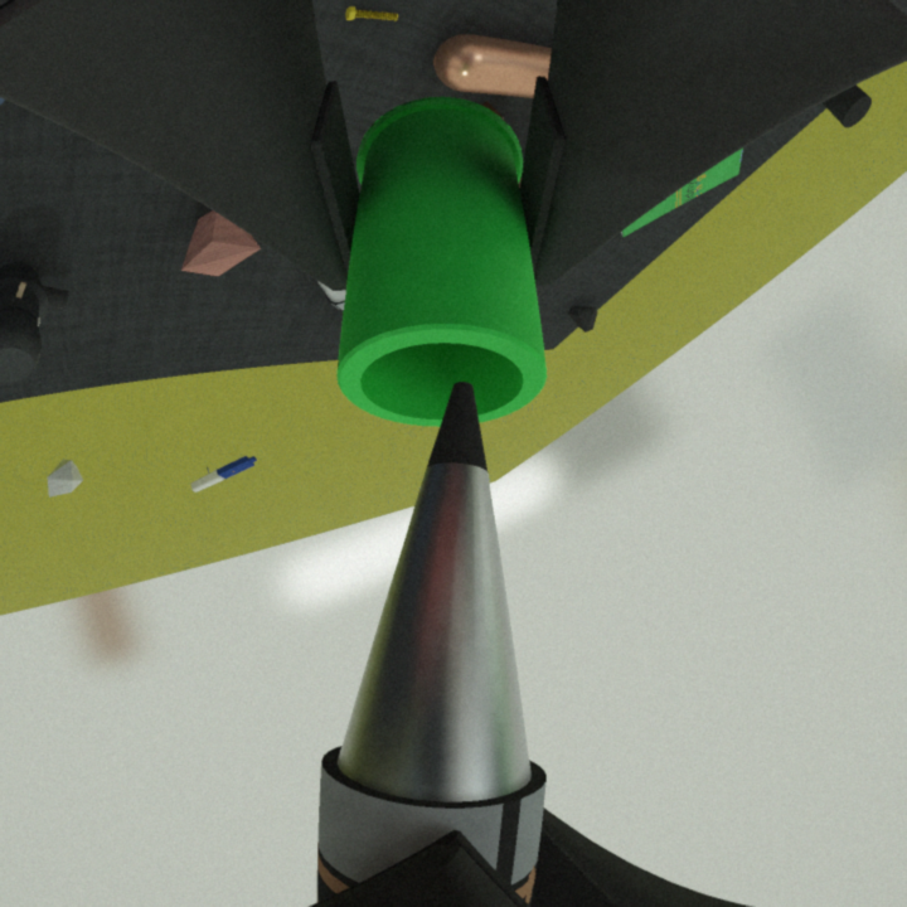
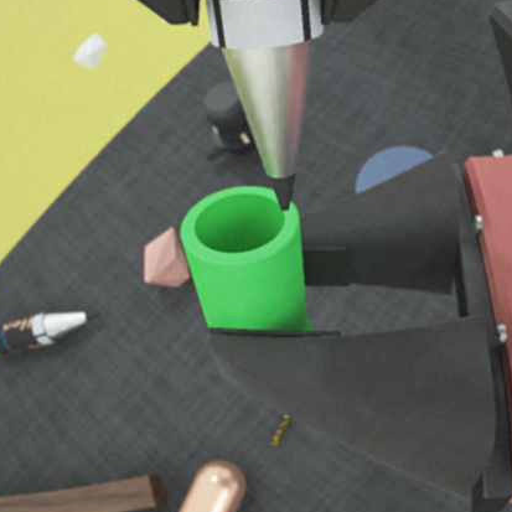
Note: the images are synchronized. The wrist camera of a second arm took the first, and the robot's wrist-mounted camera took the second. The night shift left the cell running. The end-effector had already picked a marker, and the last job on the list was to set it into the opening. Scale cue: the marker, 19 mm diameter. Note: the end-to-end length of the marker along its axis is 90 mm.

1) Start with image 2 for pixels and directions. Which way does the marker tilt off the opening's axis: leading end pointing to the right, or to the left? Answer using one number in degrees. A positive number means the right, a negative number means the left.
-1
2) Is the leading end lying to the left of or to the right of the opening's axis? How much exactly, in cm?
right, 0.98 cm
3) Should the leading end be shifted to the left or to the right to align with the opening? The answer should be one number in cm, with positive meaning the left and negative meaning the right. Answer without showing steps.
0.98
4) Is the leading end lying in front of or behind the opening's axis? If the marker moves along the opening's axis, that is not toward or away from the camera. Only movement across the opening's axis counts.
in front
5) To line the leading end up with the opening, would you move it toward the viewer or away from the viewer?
away
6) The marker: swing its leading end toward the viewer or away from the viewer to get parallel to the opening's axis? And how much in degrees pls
away, 5 degrees
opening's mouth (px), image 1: (442, 386)
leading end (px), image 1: (463, 386)
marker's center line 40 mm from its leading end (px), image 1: (430, 816)
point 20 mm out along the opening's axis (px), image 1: (444, 552)
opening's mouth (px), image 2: (239, 221)
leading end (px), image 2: (285, 208)
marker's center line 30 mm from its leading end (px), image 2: (270, 63)
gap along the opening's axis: 0.56 cm
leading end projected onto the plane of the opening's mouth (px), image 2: (287, 229)
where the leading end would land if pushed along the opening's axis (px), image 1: (461, 337)
